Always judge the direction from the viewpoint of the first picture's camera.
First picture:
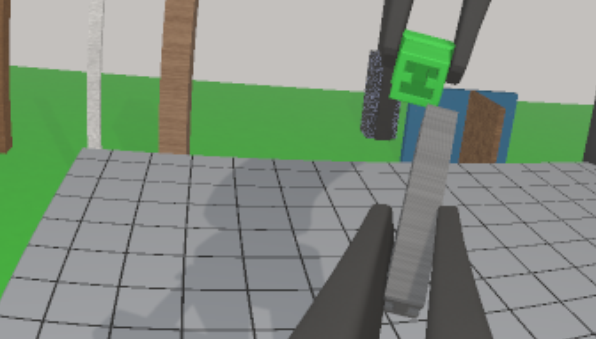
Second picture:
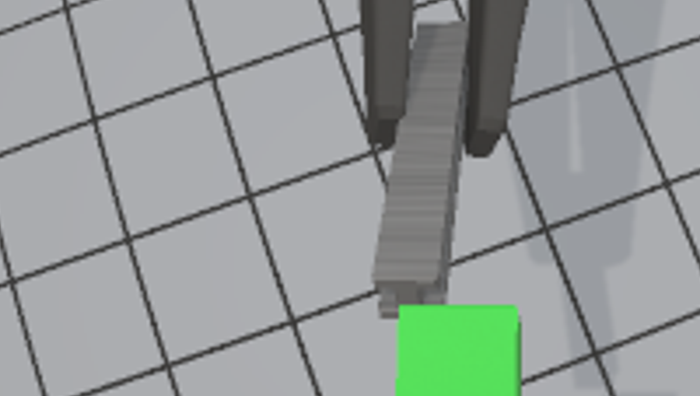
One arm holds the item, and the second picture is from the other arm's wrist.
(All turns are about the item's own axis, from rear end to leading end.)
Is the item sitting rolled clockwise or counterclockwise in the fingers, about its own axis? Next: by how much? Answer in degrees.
clockwise, 15.1°
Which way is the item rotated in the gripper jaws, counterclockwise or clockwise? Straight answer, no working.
clockwise
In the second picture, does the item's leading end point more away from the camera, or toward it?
toward
